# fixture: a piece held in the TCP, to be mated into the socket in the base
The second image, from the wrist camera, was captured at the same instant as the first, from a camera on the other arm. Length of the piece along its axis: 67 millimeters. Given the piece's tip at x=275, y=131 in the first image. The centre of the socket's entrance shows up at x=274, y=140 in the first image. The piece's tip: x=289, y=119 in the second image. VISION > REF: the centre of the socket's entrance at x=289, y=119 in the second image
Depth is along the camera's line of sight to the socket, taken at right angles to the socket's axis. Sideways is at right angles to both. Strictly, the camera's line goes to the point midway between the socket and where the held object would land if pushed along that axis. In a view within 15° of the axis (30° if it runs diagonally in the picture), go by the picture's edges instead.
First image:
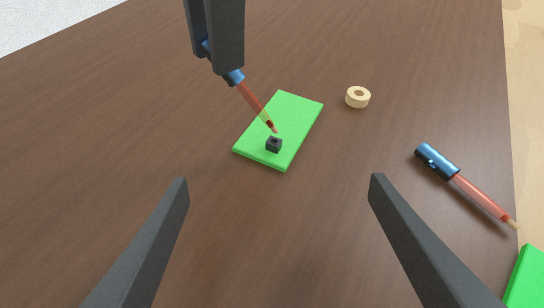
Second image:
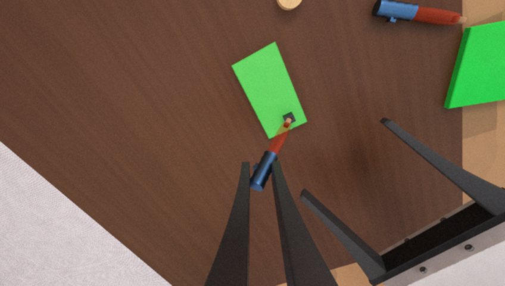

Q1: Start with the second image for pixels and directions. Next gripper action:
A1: Tilt the piece's tail end 34 degrees to the right and 8 degrees nearer to the camera, pivoting on its tip. Turn it 26 degrees anticlockwise, as seen from its tail end. Shift the piece 2.6 mm further from the camera. Then slide it straight in.

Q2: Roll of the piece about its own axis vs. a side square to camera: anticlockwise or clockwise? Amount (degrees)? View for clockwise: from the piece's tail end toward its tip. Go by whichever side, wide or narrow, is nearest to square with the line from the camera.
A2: Unclear from this view: somewhere between 23 degrees clockwise and 28 degrees anticlockwise. I'd look again from closer, or from another side.

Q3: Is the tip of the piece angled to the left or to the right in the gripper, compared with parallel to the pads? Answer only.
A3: right

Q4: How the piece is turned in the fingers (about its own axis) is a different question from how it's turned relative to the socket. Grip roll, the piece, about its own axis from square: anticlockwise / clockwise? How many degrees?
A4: Hard to tell from this view: probably between 13 degrees clockwise and 33 degrees anticlockwise. A closer look or another angle would help.
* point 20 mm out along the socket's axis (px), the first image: x=275, y=116
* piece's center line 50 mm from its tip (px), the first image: x=226, y=66
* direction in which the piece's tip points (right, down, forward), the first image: [0.52, 0.63, 0.57]
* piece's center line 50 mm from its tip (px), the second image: x=265, y=165
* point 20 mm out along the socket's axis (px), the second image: x=294, y=128
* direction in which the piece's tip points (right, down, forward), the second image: [0.41, -0.71, 0.56]
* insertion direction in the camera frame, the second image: [-0.02, -0.45, 0.89]
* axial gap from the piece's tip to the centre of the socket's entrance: 5.3 mm
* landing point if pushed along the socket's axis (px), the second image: x=288, y=117
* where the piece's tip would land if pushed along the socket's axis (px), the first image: x=275, y=137

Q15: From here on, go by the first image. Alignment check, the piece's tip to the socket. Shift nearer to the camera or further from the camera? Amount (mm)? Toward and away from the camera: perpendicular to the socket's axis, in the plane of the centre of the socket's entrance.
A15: nearer, 2.5 mm

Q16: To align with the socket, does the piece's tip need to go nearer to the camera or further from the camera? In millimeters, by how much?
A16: nearer, 2.5 mm
